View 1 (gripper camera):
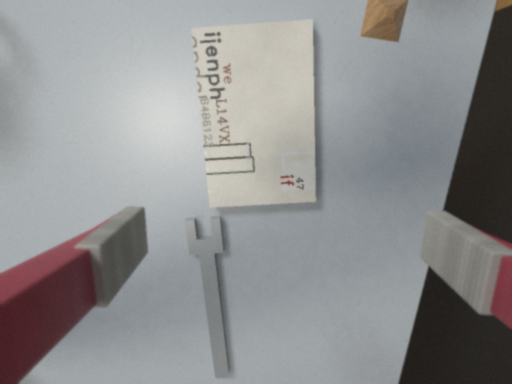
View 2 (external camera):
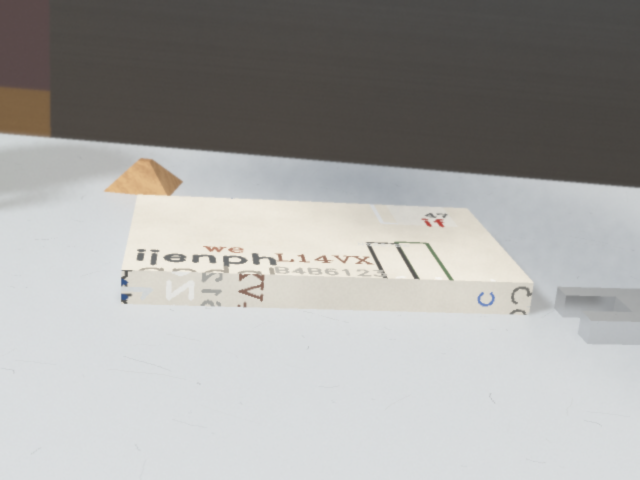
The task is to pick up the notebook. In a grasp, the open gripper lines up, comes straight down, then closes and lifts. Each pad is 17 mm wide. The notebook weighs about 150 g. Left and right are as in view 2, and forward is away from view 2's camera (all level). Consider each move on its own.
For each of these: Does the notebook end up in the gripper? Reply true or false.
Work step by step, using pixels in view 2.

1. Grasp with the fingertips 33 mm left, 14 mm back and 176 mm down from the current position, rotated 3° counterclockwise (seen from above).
Open fingertips: (308, 210) and (331, 296)
Their height above the table: 7 mm
Way in: clear.
The fingers overlap it by 6 mm from their tips.
Width at the pads: 97 mm
Once gripped, the pads press on it head-on.
Weight: about 150 g
Center of mass: (316, 249), 1 mm horizontally from the middle of where it's gripped
The pads can hold that.
Answer: true

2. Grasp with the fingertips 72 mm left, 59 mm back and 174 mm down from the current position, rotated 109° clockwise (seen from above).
Open fingertips: (84, 250) and (355, 299)
Their height above the table: 9 mm
Way in: clear.
The fingers overlap it by 4 mm from their tips.
They meet a corner or a slope.
That's too steep for friction to hold.
Answer: false

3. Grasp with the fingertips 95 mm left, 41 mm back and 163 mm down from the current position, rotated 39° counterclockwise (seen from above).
Open fingertips: (88, 191) and (243, 268)
Their height above the table: 21 mm
Way in: clear.
Between the pads: nothing. They close 8 mm short of it.
Answer: false

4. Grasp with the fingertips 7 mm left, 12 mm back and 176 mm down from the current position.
Open fingertips: (370, 214) and (396, 299)
Their height above the table: 7 mm
Way in: clear.
The fingers overlap it by 6 mm from their tips.
Width at the pads: 98 mm
Once gripped, the pads press on it head-on.
Weight: about 150 g
Center of mass: (316, 249), 27 mm horizontally from the middle of where it's gripped
The pads can hold that.
Answer: true

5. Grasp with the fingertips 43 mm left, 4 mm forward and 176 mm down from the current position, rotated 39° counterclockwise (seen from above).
Open fingertips: (221, 202) and (382, 271)
Their height above the table: 7 mm
Way in: a finger hits the notebook at (368, 261).
Answer: false

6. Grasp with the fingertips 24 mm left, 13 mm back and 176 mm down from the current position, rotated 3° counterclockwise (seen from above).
Open fingertips: (328, 212) and (356, 298)
Their height above the table: 7 mm
Way in: clear.
The fingers overlap it by 6 mm from their tips.
Width at the pads: 97 mm
Once gripped, the pads press on it head-on.
Weight: about 150 g
Center of mass: (316, 249), 10 mm horizontally from the middle of where it's gripped
The pads can hold that.
Answer: true

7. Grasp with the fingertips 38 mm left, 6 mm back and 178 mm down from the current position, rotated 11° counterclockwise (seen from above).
Open fingertips: (282, 208) and (339, 291)
Their height above the table: 6 mm
Way in: a finger hits the notebook at (317, 275).
Answer: false

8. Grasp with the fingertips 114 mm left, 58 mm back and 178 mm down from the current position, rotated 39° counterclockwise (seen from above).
Open fingertips: (31, 235) and (179, 325)
Their height above the table: 5 mm
Way in: clear.
The fingers overlap it by 8 mm from their tips.
They meet a corner or a slope.
That's too steep for friction to hold.
Answer: false
